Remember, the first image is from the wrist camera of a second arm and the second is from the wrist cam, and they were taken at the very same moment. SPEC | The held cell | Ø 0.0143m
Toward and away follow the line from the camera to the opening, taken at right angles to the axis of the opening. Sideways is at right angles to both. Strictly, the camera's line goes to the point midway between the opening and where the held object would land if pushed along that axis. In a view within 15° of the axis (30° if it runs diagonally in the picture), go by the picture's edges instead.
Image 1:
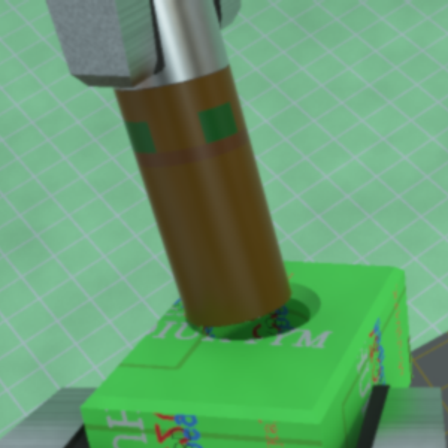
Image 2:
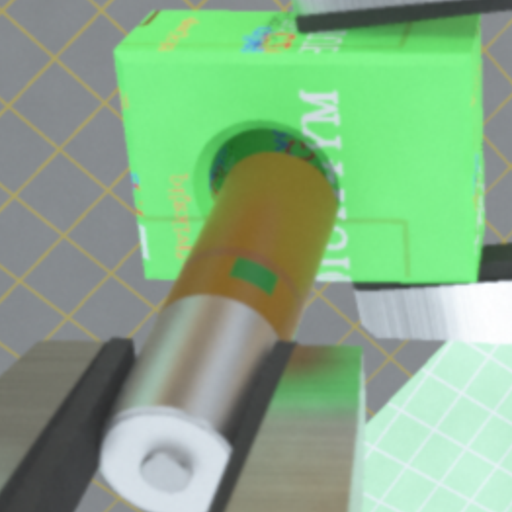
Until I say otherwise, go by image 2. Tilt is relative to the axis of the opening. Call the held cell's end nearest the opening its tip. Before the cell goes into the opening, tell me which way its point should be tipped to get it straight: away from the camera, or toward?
Away
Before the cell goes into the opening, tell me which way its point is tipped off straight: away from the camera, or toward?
Toward
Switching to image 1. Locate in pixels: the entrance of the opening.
[253, 308]
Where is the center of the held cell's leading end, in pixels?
[240, 306]
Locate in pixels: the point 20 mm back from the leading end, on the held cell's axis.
[197, 162]
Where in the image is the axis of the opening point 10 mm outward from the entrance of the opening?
[243, 241]
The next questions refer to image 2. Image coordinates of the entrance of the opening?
[266, 190]
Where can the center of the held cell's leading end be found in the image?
[280, 202]
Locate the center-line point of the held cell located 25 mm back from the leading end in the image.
[231, 318]
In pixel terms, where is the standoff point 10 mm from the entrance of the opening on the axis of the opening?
[250, 221]
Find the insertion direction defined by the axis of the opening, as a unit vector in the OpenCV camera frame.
[0.02, -0.49, 0.87]
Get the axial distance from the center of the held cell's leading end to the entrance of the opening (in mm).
1.2
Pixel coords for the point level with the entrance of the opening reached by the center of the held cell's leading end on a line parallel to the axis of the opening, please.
[282, 198]
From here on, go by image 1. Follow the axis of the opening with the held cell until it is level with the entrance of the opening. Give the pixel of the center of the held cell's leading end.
[241, 314]
